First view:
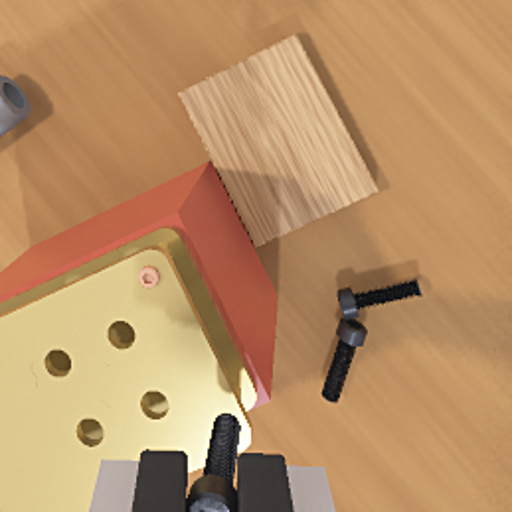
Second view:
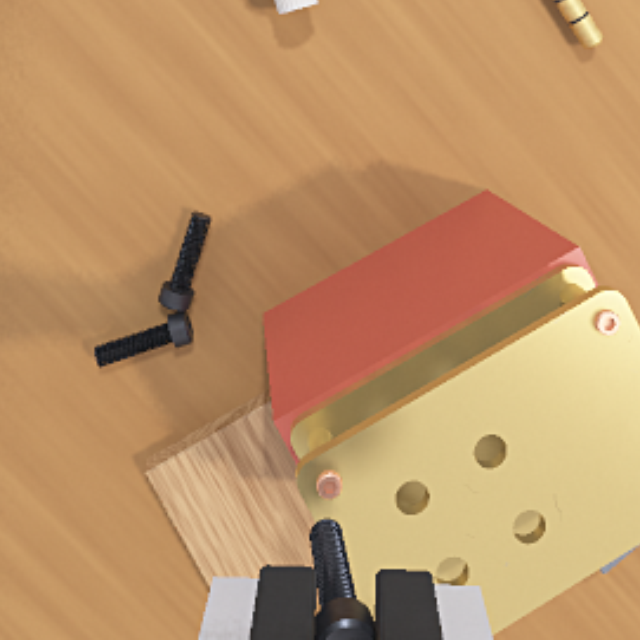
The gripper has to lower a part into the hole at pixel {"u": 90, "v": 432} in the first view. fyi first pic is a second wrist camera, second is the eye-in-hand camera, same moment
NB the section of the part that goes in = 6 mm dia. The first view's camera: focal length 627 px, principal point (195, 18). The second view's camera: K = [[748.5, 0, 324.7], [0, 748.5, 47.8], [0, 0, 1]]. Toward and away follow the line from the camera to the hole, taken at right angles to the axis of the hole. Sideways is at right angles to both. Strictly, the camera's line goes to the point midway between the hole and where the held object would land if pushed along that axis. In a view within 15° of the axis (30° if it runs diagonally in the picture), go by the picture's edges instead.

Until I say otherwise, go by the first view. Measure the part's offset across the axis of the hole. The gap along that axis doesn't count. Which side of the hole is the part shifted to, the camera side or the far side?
The camera side, 19 mm.
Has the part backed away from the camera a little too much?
No
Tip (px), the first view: (227, 426)
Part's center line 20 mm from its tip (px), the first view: (214, 497)
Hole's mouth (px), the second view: (490, 451)
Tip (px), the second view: (325, 534)
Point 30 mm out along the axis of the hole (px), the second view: (558, 562)
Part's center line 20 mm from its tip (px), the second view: (341, 622)
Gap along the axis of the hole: 0.006 m
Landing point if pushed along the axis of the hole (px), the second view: (321, 511)
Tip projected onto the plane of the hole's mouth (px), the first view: (230, 407)
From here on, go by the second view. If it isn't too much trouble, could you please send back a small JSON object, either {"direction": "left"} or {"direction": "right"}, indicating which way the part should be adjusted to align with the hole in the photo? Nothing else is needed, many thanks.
{"direction": "right"}
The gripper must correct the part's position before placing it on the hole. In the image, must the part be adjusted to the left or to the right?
To the right
